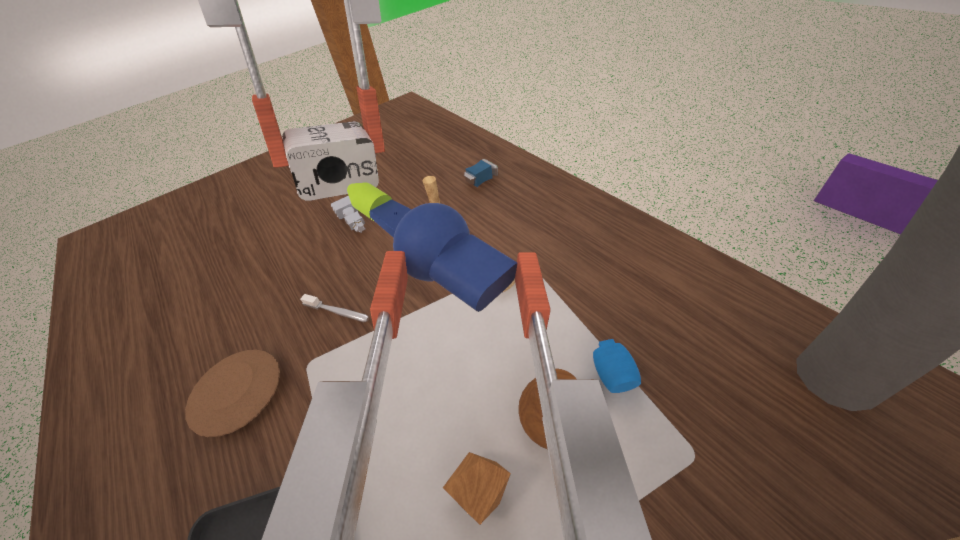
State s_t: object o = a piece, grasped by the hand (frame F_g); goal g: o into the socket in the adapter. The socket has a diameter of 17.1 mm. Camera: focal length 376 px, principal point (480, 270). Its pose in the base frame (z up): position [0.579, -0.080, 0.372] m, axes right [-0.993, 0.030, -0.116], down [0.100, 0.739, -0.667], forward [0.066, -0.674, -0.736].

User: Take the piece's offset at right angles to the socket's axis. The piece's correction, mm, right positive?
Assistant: -6.2 mm

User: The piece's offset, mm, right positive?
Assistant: 6.2 mm

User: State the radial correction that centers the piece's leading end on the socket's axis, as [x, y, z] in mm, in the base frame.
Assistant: [5.7, 2.6, -1.0]

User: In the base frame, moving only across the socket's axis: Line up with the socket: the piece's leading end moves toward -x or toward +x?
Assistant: +x

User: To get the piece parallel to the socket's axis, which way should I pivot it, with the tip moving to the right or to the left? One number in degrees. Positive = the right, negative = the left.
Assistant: 24

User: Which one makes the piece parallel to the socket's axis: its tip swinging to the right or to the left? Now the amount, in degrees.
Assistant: Right, 24 deg

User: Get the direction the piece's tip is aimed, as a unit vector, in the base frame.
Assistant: [0.74, -0.66, 0.15]

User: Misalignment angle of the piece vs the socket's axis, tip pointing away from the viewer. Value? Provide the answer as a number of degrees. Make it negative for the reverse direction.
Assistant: -9

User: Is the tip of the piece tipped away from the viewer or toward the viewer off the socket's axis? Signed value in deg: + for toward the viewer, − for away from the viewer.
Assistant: 9

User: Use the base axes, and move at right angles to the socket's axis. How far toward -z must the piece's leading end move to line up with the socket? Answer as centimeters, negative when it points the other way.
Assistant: 0.10

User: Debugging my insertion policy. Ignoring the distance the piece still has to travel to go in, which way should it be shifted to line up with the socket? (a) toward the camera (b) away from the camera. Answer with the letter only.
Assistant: b
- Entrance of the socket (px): (332, 170)
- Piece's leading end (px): (351, 188)
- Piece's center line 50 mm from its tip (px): (414, 230)
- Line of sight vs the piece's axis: 45 deg
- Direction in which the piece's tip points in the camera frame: [-0.77, -0.51, 0.39]
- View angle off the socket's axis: 27 deg
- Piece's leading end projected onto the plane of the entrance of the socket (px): (341, 165)
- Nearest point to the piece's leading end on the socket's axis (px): (341, 194)
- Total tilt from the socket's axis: 26 deg
